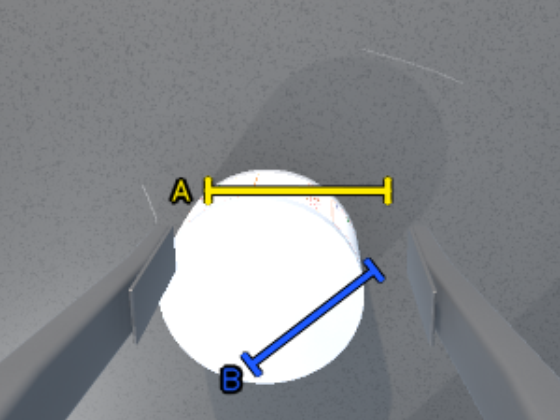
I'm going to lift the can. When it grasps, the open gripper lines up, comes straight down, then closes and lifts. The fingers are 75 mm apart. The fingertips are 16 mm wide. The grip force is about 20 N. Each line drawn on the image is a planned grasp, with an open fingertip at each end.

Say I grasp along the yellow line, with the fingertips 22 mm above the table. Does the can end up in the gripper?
No.
